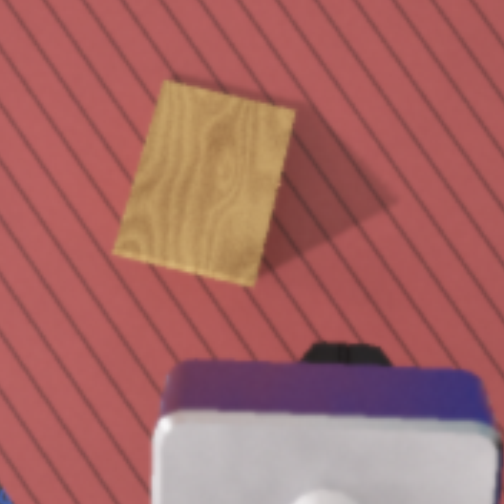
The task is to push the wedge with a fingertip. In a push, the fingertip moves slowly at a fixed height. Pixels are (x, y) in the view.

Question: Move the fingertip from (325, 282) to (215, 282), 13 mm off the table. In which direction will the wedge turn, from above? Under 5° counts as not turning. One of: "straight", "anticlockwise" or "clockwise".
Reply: clockwise

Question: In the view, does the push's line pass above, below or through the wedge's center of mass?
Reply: Below it

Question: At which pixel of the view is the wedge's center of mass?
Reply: (202, 203)
